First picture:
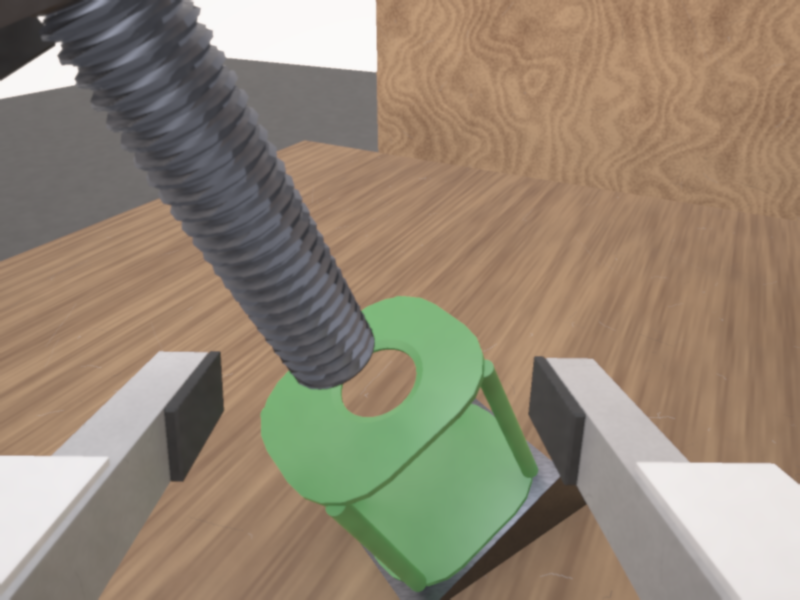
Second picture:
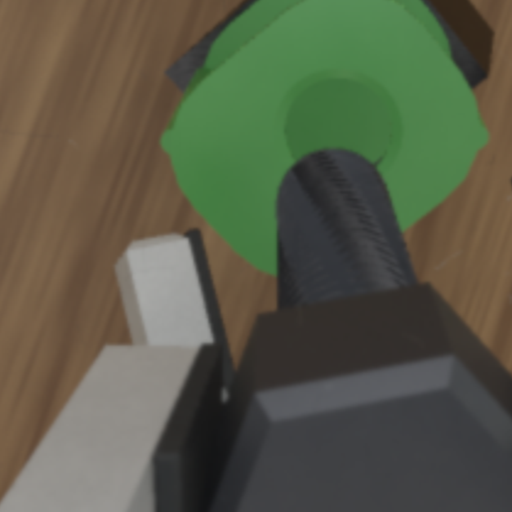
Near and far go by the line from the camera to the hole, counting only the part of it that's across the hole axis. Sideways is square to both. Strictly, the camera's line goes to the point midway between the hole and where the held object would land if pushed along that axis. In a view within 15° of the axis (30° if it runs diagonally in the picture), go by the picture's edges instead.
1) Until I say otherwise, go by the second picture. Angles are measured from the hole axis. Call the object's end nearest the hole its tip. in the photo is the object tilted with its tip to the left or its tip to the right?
left

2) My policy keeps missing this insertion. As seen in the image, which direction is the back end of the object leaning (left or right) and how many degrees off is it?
Right, 3 degrees

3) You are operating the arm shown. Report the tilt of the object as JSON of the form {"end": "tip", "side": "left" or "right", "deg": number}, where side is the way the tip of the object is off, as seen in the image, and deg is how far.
{"end": "tip", "side": "left", "deg": 3}

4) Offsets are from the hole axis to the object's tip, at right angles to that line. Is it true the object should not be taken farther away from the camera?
Yes

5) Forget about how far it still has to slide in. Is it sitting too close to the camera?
No

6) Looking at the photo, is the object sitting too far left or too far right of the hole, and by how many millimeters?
Too far left, 1 mm
